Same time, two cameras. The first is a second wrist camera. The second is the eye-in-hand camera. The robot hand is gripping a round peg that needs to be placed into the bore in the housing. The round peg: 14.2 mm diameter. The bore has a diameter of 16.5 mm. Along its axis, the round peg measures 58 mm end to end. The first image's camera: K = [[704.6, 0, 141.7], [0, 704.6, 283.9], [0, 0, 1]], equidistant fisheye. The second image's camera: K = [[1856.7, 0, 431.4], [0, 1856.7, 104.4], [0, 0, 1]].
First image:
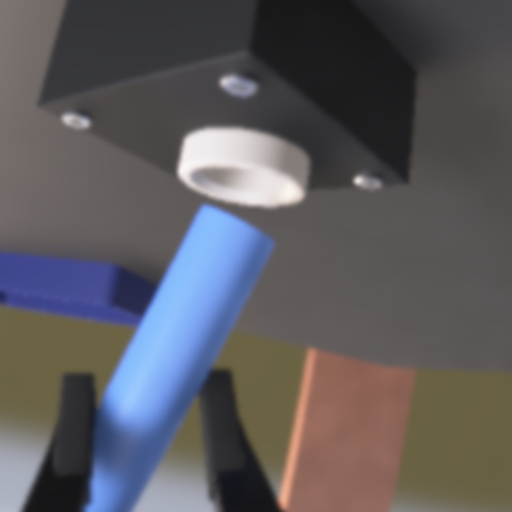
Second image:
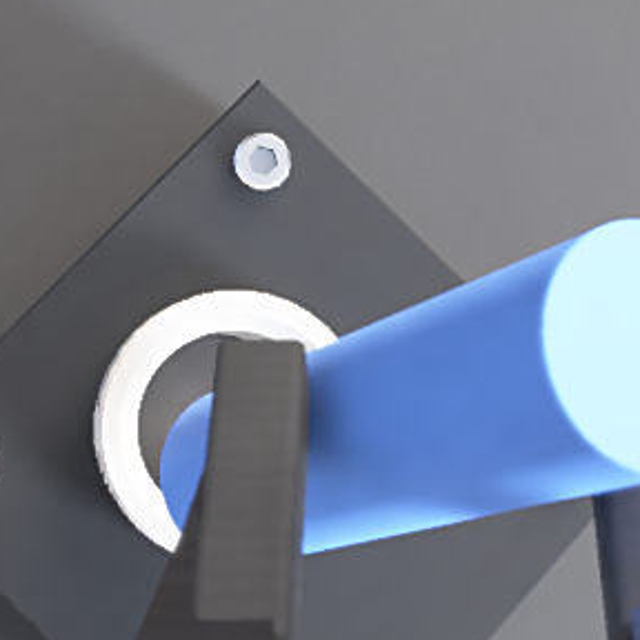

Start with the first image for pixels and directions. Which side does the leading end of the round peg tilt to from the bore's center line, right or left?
right
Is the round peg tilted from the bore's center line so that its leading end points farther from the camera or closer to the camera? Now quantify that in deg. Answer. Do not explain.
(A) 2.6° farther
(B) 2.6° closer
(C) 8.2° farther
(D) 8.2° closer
D
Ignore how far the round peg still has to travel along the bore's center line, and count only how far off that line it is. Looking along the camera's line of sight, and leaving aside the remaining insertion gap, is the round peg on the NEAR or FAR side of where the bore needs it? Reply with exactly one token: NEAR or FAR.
NEAR
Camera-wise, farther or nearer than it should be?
Nearer
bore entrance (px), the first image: (241, 185)
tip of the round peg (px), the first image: (238, 224)
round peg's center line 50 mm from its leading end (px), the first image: (107, 476)
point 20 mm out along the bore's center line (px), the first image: (222, 293)
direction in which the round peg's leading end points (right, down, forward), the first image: [0.46, -0.89, -0.03]
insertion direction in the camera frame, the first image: [0.20, -0.97, 0.15]
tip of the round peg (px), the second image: (242, 475)
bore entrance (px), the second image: (234, 426)
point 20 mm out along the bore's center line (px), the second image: (264, 434)
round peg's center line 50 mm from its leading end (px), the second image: (574, 370)
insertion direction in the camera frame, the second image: [-0.22, 0.14, 0.97]
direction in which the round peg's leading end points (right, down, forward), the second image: [-0.47, 0.29, 0.83]
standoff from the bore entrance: 8.3 mm
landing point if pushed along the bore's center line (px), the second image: (231, 470)
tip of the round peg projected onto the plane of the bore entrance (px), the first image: (246, 180)
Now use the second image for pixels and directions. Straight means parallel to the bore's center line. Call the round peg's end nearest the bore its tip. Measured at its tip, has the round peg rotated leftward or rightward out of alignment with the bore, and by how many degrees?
Leftward, 16.0°
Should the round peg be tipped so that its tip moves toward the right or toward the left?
Its tip should move toward the right.
